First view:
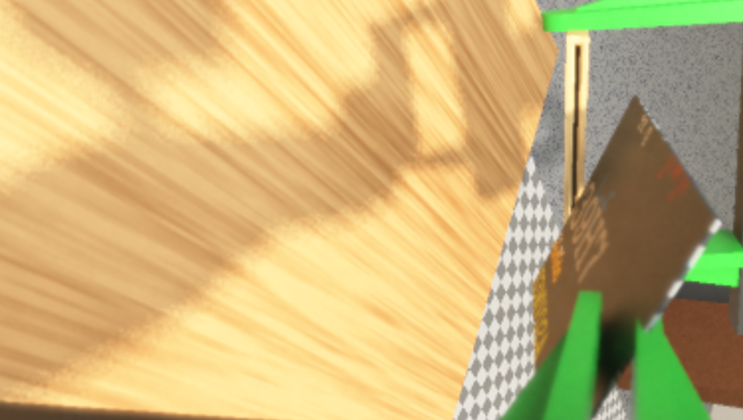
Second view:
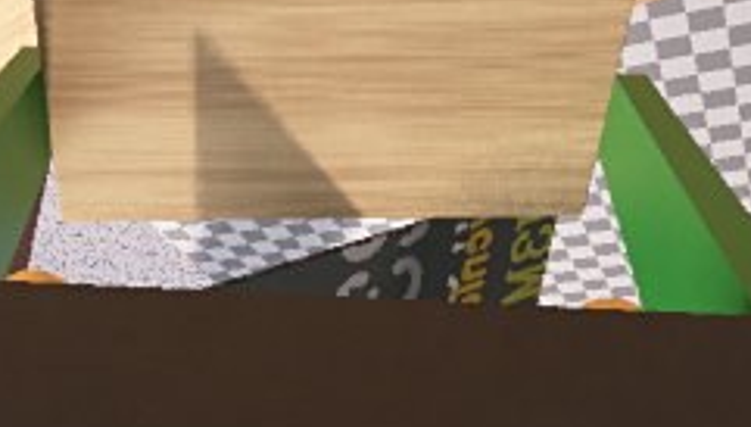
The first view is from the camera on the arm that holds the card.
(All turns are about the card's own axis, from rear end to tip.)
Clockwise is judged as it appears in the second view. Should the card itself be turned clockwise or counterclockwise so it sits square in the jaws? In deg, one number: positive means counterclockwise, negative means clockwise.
-26.2
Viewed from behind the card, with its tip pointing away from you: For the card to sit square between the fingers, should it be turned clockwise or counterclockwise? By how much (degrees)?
26.2° counterclockwise
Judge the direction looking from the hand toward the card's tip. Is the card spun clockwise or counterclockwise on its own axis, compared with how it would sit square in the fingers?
Clockwise
